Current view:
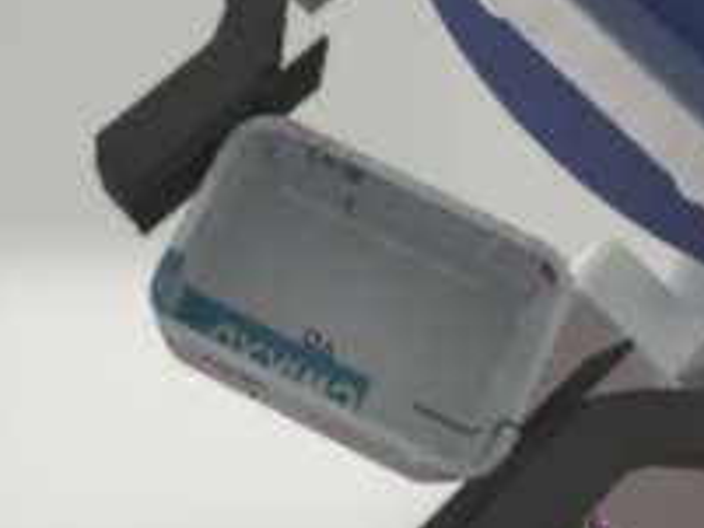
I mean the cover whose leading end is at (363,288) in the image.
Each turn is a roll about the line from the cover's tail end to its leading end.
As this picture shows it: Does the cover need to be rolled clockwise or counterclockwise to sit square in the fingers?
clockwise
